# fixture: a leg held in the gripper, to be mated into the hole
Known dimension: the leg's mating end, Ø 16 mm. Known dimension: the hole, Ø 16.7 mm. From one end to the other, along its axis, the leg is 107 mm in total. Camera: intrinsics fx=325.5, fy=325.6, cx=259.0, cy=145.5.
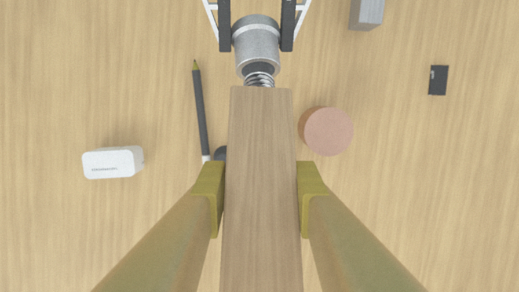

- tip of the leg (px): (259, 81)
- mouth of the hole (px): (258, 71)
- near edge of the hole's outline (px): (257, 61)
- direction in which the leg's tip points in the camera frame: [0.00, -0.86, 0.52]
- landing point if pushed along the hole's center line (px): (258, 73)
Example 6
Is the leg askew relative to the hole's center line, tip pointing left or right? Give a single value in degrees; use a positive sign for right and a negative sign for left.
3
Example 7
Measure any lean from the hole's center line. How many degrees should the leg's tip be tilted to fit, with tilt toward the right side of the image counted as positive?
-3°
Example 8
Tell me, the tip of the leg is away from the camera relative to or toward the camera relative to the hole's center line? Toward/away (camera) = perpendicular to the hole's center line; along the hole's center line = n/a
away
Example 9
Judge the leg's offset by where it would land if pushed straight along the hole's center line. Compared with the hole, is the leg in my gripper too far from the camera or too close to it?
It's too far from the camera.
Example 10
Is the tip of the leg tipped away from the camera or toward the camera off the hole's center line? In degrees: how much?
away, 12°
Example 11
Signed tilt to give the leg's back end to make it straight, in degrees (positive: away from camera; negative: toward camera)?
+12°
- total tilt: 13°
